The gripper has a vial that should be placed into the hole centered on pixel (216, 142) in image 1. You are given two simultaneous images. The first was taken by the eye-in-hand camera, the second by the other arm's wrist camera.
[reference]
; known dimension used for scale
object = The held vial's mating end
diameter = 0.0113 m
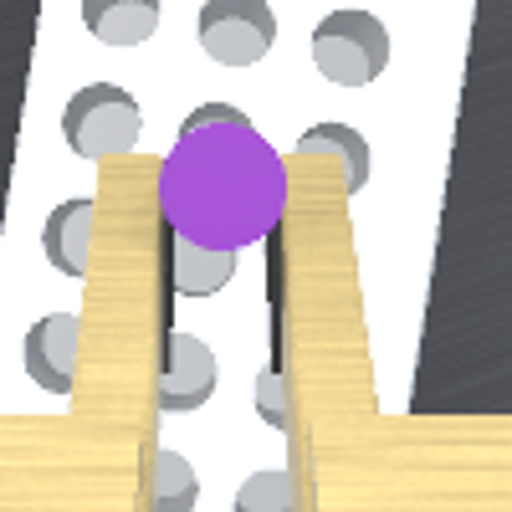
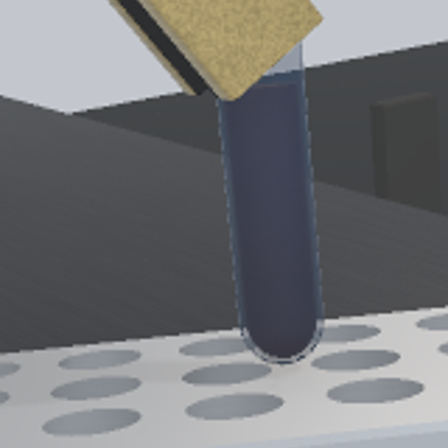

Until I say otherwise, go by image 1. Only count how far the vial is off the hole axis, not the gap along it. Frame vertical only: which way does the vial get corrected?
Toward the top
